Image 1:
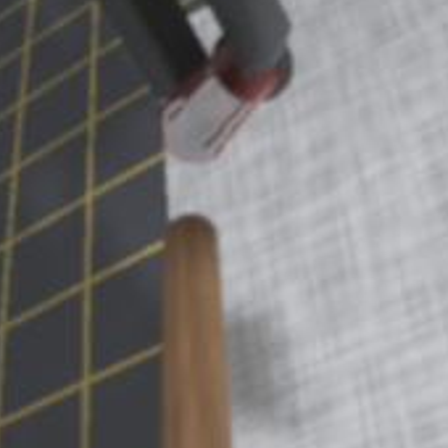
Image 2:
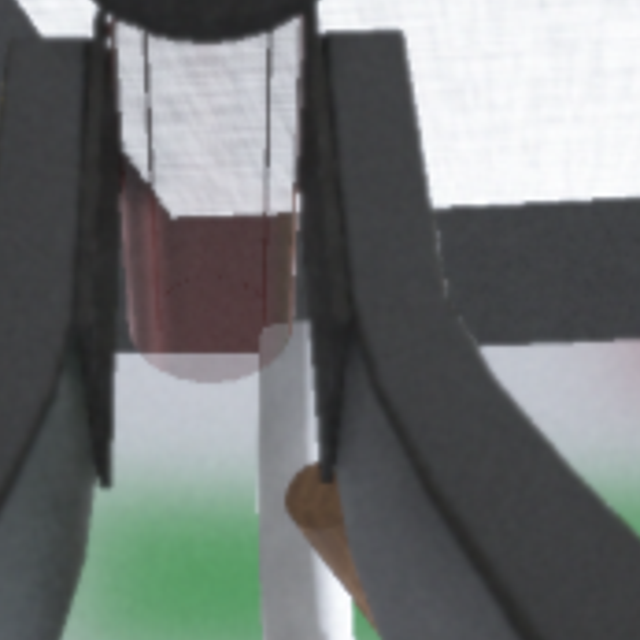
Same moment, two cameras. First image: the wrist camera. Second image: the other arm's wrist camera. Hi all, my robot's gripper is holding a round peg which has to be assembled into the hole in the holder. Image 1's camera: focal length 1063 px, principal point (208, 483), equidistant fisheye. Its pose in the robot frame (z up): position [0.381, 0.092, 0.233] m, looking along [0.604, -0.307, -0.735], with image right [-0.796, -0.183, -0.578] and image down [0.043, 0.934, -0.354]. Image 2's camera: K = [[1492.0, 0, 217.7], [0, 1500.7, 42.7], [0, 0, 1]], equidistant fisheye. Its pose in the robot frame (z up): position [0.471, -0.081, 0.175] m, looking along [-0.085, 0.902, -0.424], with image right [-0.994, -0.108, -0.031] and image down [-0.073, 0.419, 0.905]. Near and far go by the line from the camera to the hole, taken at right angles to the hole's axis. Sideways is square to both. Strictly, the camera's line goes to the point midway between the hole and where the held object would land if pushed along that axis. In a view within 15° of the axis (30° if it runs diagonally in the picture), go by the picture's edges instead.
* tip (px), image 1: (190, 236)
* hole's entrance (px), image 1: (190, 130)
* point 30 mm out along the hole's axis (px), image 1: (94, 238)
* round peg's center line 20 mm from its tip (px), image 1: (193, 334)
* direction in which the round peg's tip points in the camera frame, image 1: [-0.02, -0.66, 0.75]
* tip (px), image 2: (322, 494)
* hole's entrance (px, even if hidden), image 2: (210, 320)
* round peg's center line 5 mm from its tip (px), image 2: (341, 521)
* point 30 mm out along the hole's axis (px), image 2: (214, 584)
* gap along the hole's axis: 25.4 mm
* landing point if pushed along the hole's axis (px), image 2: (340, 259)
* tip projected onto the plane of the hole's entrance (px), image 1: (259, 145)
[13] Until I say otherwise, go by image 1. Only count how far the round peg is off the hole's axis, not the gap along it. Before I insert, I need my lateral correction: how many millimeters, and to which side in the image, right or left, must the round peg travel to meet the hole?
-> 8.3 mm, left
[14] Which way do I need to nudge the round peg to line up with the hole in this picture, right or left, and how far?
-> Left, 8.3 mm
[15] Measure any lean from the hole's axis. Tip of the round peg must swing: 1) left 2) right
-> 2
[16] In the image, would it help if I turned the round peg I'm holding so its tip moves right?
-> Yes
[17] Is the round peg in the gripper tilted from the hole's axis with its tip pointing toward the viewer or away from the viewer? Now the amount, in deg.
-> 15° away
